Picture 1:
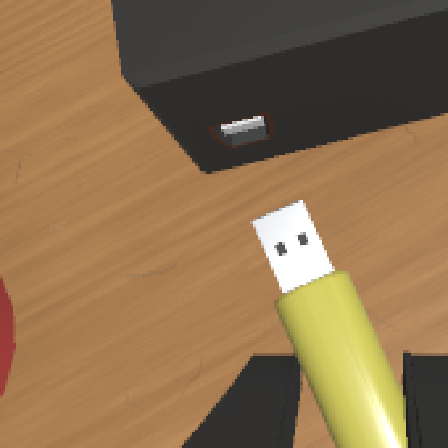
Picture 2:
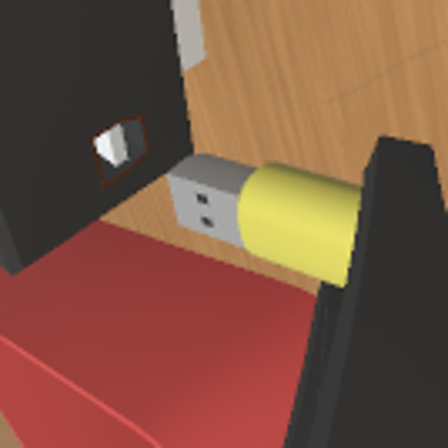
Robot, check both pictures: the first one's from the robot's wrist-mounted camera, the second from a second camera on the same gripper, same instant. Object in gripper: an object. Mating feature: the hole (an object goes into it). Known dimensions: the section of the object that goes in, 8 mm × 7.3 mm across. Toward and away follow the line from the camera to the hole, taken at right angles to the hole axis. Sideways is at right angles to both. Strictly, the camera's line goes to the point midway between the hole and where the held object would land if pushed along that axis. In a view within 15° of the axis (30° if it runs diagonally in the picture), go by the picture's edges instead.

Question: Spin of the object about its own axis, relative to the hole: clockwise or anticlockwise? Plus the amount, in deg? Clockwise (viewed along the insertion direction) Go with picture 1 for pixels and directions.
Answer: Clockwise, 5 degrees

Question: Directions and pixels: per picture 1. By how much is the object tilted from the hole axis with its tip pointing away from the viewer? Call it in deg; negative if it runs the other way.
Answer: -8

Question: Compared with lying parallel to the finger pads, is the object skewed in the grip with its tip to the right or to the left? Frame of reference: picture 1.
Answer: Left
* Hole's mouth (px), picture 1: (244, 132)
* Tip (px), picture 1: (278, 214)
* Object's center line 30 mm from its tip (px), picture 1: (359, 397)
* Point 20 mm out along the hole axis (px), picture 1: (267, 249)
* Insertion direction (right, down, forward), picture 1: [-0.23, -0.93, 0.30]
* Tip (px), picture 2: (189, 184)
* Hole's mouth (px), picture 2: (121, 147)
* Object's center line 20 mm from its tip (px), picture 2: (316, 225)
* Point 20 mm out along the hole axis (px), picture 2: (217, 218)
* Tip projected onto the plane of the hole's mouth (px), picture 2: (119, 133)
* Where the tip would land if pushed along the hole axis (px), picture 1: (260, 128)
